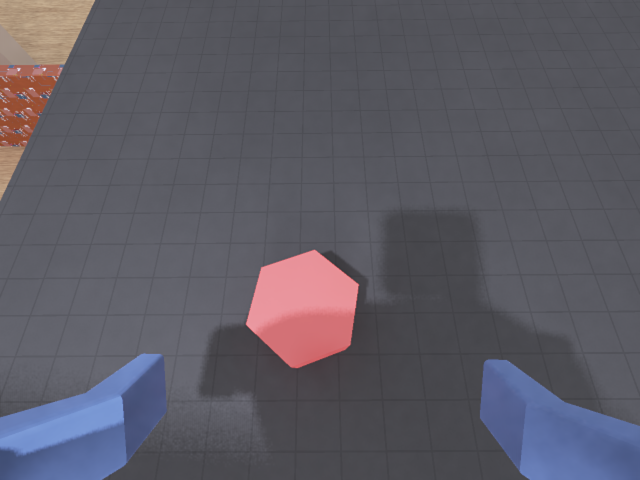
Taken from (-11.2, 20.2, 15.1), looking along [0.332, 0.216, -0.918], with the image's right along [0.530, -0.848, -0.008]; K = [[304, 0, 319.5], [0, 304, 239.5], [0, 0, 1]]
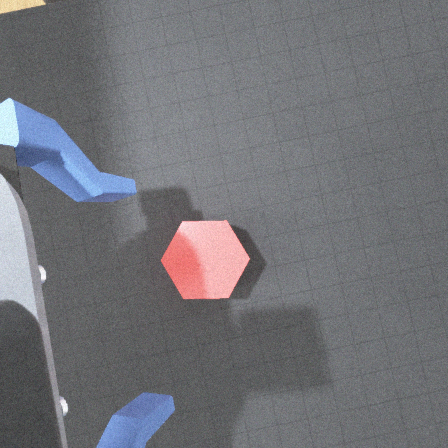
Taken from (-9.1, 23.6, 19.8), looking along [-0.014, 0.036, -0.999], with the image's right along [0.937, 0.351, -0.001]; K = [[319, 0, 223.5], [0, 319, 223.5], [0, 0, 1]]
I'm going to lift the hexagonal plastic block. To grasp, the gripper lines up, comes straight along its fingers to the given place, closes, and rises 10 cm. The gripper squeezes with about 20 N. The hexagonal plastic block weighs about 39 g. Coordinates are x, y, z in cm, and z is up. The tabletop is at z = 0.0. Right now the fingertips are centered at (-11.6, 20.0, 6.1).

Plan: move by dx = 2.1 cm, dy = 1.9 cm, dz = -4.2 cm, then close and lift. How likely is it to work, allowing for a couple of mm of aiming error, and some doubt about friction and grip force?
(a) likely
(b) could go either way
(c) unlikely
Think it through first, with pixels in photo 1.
Open fingertips: (212, 308) and (408, 311)
Their height above the table: 1.9 cm
Way in: clear.
The fingers overlap it by 1.8 cm from their tips.
Width at the pads: 4.2 cm
Once gripped, the pads press on it head-on.
Weight: about 39 g
Center of mass: (305, 311)
The pads can hold that.
Answer: a
